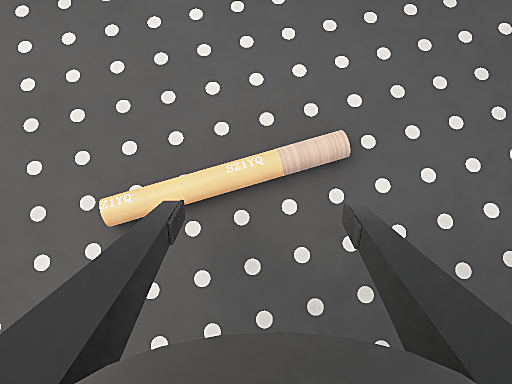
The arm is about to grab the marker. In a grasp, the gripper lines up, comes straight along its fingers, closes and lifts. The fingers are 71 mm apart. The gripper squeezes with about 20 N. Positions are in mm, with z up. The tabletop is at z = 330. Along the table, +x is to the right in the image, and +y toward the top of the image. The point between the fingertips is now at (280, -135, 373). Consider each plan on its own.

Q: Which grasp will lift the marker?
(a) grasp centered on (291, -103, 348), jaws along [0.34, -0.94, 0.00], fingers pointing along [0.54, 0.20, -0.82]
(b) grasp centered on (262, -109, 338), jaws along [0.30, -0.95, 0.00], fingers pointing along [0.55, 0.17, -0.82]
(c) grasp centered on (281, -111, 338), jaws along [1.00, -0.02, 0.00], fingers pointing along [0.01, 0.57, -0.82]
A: (b)

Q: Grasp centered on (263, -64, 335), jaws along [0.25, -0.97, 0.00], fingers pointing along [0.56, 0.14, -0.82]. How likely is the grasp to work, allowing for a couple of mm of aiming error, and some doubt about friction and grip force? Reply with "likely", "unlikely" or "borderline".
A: unlikely

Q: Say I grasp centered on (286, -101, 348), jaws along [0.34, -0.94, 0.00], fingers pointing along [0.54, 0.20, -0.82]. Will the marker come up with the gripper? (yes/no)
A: no

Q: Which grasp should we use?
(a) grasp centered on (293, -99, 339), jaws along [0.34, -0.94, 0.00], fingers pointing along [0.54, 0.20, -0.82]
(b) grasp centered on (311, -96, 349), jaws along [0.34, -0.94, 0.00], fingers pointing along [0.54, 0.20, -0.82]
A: (a)

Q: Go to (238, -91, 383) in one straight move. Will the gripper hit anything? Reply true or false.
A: false

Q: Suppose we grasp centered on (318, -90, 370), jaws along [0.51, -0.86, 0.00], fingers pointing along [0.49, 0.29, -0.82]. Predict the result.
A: The fingers miss it, and close on air.

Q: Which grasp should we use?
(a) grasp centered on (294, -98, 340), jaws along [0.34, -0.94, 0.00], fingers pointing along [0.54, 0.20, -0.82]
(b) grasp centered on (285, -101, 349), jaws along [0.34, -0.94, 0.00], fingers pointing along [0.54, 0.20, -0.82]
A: (a)
